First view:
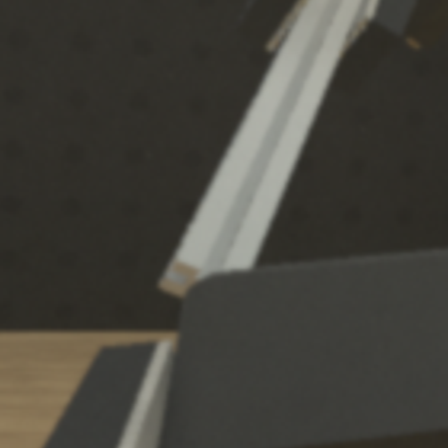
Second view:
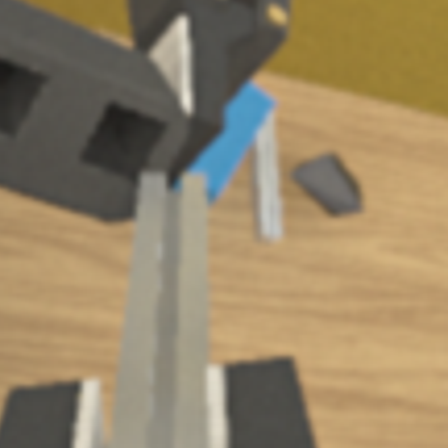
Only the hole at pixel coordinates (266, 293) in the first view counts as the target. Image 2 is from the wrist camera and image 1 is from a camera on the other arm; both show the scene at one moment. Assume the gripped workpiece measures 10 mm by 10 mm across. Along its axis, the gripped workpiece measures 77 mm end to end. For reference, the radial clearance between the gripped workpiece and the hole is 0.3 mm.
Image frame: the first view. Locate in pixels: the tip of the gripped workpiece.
(200, 286)
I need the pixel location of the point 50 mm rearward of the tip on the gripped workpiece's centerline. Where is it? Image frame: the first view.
(309, 49)
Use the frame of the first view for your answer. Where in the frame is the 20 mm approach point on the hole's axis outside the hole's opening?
(279, 167)
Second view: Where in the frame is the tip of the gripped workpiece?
(173, 203)
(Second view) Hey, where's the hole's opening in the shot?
(124, 143)
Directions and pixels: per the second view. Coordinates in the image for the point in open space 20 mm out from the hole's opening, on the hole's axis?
(152, 206)
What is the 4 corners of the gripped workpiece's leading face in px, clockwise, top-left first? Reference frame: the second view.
(141, 174), (205, 173), (204, 231), (141, 233)
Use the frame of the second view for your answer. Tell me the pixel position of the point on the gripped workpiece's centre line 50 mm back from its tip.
(163, 425)
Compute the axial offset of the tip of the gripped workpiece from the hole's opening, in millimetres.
4 mm
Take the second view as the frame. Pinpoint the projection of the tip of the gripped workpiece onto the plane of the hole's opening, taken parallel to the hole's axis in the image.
(167, 190)
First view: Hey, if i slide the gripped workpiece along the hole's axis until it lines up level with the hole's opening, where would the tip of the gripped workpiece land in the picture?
(195, 315)
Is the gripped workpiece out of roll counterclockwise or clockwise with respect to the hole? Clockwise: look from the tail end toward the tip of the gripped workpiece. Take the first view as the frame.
counterclockwise
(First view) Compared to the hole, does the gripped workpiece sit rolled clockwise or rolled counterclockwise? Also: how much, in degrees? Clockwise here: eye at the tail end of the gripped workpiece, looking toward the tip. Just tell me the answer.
counterclockwise, 28°
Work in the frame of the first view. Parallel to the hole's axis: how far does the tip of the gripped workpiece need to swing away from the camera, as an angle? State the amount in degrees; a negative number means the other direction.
1
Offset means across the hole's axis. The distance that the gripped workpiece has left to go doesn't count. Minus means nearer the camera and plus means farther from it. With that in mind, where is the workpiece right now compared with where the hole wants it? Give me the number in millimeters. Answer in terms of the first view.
+7 mm
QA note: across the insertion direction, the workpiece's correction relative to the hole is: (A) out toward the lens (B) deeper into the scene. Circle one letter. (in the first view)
A
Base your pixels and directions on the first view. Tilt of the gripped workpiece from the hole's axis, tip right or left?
left
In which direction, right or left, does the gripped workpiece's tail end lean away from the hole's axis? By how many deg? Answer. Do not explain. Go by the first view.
right, 15°
